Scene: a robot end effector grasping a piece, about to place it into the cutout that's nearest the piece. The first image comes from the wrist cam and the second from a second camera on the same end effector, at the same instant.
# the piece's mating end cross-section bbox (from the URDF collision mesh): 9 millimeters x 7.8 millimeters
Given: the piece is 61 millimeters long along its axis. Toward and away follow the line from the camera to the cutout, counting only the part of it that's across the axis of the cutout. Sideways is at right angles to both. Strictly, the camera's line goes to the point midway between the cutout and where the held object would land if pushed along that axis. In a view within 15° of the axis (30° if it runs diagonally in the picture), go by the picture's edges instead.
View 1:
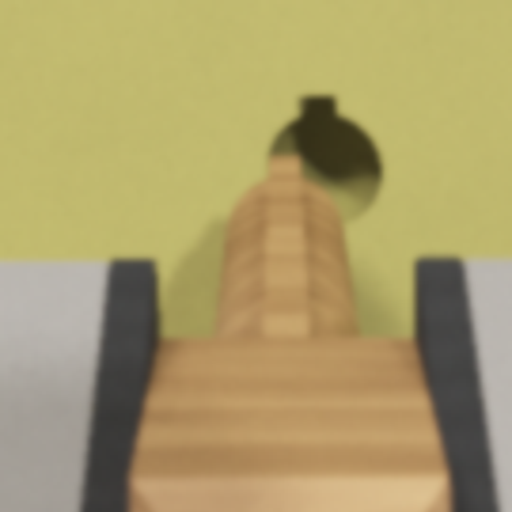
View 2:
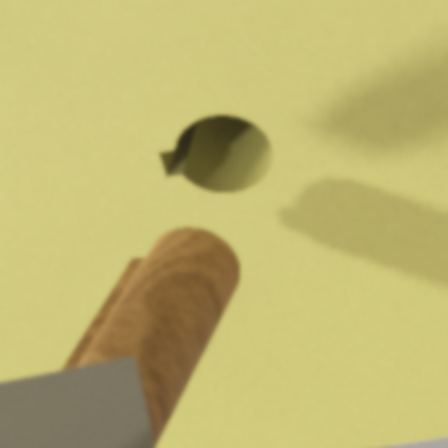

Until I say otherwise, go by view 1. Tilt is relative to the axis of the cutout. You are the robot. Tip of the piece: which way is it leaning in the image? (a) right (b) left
b
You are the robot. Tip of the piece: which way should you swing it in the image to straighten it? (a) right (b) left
a
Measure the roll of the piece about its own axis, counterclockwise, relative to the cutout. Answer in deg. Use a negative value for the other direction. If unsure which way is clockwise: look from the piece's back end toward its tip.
-5.1
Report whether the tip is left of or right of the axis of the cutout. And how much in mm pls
0.0 mm
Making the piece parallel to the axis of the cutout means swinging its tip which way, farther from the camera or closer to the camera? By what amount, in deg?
closer, 10.1 degrees
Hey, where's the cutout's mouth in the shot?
[324, 169]
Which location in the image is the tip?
[285, 234]
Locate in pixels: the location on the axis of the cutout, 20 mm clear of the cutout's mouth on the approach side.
[271, 257]
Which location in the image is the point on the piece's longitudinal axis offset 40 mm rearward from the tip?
[288, 438]
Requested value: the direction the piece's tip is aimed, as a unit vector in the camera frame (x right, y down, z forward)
[0.04, -0.03, 1.00]
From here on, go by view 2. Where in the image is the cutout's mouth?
[222, 155]
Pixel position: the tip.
[193, 268]
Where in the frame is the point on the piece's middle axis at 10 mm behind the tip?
[156, 334]
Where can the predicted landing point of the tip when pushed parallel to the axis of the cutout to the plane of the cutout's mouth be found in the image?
[222, 155]
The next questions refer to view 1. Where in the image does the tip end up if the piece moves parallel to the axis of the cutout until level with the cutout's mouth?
[324, 169]
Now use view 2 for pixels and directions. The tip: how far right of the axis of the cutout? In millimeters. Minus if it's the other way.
0.0
